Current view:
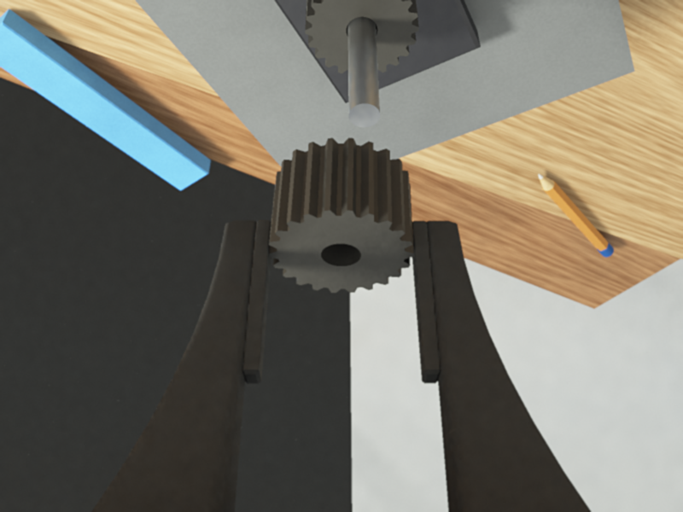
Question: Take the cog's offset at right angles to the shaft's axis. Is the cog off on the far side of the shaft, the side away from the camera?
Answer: Yes

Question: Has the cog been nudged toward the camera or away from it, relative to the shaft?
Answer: Away from it

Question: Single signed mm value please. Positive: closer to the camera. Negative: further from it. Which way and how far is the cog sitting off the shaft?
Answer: -2.8

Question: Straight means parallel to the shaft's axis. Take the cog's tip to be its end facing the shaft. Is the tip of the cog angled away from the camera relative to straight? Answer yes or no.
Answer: no

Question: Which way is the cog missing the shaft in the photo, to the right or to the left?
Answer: It's missing it to the left.

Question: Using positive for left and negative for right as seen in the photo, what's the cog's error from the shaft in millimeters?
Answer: +4.2 mm
